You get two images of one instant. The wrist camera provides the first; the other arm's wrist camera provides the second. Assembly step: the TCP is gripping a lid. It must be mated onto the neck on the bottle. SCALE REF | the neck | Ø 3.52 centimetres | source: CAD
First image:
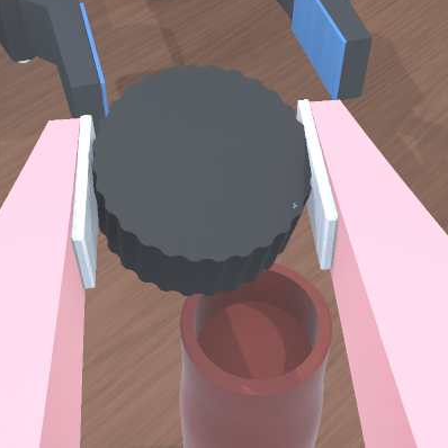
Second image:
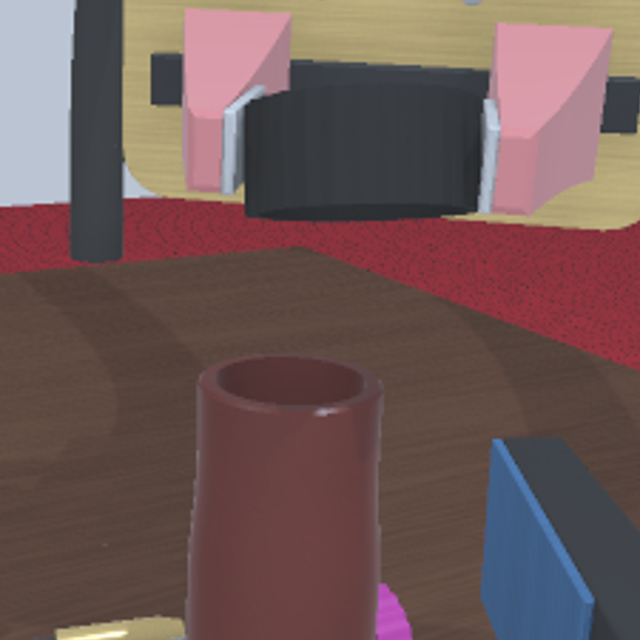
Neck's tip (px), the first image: (256, 320)
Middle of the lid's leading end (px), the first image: (196, 199)
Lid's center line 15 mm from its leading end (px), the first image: (202, 165)
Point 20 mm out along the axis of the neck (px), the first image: (259, 272)
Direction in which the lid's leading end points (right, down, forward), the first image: [-0.10, 0.49, 0.87]
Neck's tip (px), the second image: (290, 379)
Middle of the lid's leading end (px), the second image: (362, 213)
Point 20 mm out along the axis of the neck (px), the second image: (294, 277)
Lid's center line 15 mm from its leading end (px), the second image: (361, 127)
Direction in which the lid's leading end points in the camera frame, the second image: [0.01, 1.00, 0.00]
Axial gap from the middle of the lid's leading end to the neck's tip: 34.5 mm
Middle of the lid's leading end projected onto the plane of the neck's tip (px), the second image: (352, 400)
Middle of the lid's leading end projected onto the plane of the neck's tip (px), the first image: (199, 291)
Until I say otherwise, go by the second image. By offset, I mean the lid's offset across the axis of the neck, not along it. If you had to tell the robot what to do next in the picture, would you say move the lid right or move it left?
I'd say move it left.
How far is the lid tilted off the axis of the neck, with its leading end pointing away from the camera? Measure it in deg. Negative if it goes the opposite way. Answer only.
-14.8
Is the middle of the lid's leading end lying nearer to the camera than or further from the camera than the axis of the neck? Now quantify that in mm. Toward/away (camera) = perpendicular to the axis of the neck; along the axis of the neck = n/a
Nearer, 10.1 mm
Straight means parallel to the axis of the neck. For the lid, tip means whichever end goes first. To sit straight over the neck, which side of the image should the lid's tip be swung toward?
Left
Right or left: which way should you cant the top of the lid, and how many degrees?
Right, 3.3 degrees
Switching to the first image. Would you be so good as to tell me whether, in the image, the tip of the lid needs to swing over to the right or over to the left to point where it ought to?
It needs to swing 6.1° over to the right.
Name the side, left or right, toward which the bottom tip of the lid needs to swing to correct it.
right
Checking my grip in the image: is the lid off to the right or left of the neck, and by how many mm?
Left, 13.3 mm
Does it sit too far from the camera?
Yes.
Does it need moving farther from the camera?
No.
